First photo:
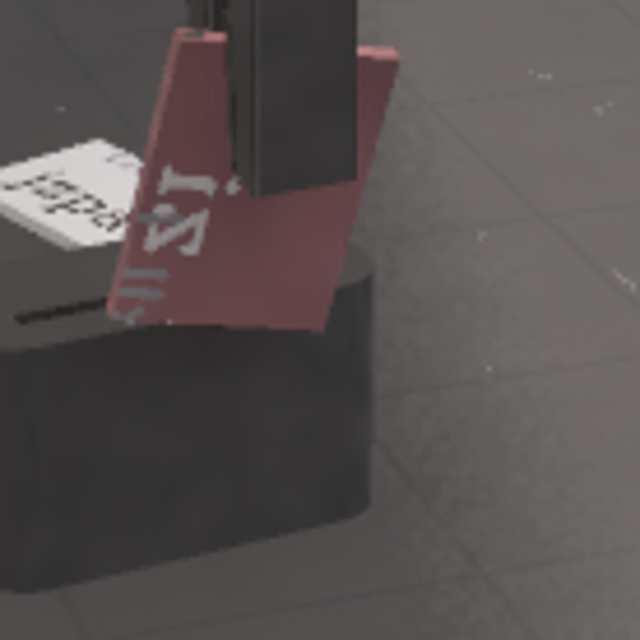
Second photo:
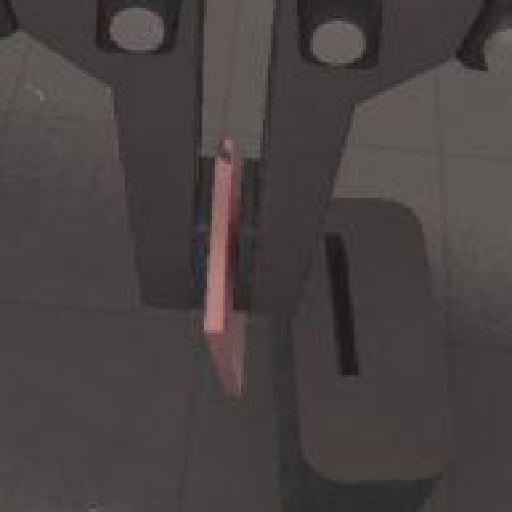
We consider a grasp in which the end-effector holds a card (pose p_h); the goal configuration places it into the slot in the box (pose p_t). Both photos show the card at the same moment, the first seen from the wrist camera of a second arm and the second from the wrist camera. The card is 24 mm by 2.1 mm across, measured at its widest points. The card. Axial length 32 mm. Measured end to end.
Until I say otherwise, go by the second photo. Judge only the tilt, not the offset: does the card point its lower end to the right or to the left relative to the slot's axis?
Right
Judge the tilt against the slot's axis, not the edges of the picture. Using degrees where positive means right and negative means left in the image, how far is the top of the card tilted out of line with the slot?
-4°
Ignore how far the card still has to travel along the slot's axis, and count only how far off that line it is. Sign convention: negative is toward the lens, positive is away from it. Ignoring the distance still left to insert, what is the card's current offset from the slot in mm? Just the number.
-7
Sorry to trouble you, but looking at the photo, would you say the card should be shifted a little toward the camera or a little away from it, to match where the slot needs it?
away
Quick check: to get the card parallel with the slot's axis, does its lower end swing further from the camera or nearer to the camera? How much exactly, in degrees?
14° nearer
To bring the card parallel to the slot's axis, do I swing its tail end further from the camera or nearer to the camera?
Further
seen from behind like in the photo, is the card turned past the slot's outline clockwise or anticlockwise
clockwise
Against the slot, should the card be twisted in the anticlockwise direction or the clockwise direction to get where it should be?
anticlockwise
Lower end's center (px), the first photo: (215, 322)
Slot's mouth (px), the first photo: (123, 297)
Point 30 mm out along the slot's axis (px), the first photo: (115, 33)
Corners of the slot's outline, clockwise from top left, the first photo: (11, 313), (222, 271), (232, 281), (21, 323)
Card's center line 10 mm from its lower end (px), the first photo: (238, 237)
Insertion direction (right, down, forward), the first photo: [0.00, 0.87, 0.49]
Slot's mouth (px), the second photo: (341, 300)
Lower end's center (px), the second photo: (238, 314)
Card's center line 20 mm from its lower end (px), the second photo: (227, 267)
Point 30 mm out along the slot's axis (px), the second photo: (373, 178)
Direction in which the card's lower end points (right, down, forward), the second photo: [0.11, 0.40, 0.91]
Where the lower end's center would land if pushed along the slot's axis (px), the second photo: (237, 324)
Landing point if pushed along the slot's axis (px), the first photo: (216, 346)
